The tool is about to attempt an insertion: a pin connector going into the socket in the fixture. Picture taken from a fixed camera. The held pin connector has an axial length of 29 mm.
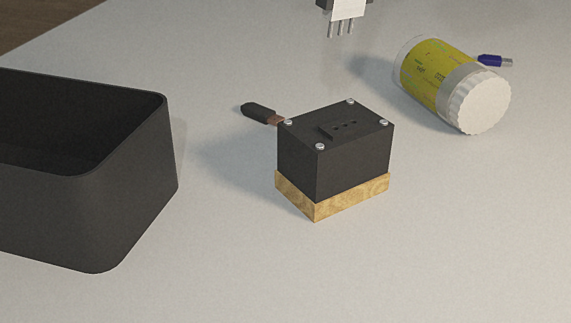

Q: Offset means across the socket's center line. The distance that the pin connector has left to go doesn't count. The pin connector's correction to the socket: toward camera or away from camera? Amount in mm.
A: Away from camera, 5.0 mm.
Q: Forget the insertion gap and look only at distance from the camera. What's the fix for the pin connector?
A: Move it away from the camera.
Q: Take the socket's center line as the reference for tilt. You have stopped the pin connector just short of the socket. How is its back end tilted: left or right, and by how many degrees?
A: Right, 5°
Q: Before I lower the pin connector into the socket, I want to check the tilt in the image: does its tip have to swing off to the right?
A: Yes
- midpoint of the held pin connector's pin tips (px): (339, 34)
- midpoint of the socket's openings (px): (344, 124)
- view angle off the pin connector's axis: 68 degrees
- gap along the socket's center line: 66.4 mm
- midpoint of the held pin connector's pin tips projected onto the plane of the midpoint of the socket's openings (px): (333, 127)
